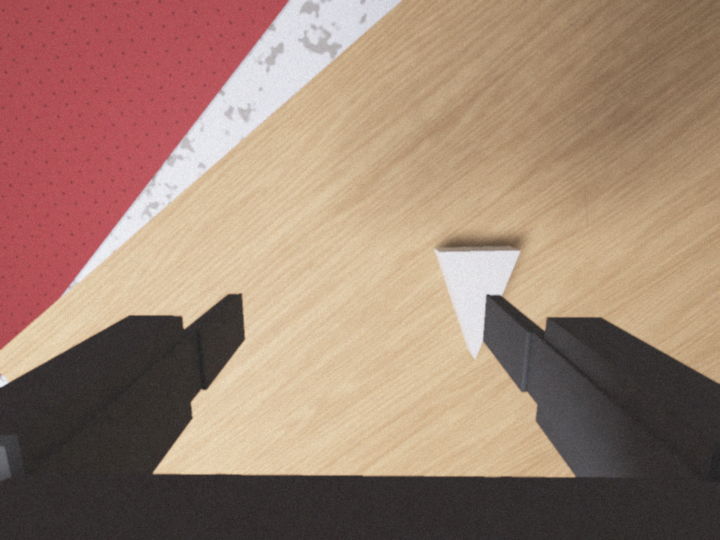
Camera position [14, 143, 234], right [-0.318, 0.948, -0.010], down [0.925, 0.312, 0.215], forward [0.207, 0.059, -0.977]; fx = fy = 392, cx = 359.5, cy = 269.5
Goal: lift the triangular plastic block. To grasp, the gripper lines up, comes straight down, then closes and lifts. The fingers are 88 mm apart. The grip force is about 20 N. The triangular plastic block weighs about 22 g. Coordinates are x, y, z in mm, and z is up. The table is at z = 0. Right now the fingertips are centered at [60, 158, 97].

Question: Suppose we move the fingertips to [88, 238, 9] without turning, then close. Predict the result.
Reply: It's held firmly, and lifts cleanly.
